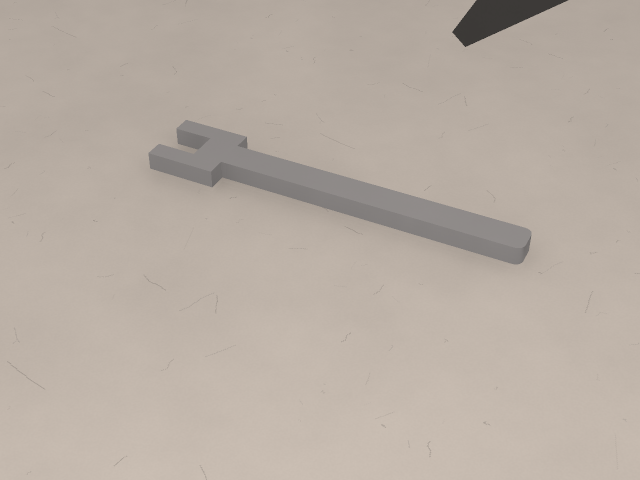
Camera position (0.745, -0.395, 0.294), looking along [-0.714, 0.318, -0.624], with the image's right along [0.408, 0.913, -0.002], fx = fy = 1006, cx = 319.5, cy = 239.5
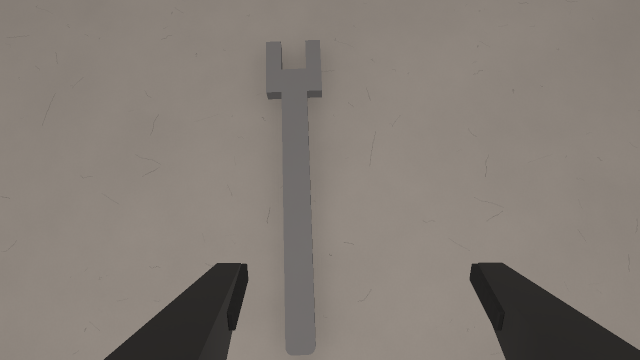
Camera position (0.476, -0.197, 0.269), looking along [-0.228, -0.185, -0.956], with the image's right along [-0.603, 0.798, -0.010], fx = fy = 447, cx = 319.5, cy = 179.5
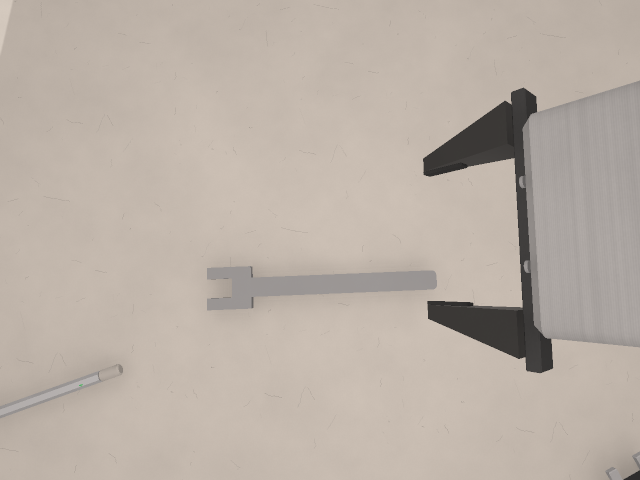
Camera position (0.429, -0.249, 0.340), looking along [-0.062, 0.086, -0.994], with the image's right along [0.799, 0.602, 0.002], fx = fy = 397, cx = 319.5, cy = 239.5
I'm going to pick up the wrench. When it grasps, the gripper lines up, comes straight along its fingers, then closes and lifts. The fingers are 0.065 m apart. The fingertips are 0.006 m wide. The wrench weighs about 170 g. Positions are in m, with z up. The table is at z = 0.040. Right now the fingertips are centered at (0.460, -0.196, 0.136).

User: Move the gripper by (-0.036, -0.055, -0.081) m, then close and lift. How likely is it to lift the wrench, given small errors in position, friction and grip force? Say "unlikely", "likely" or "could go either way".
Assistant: unlikely
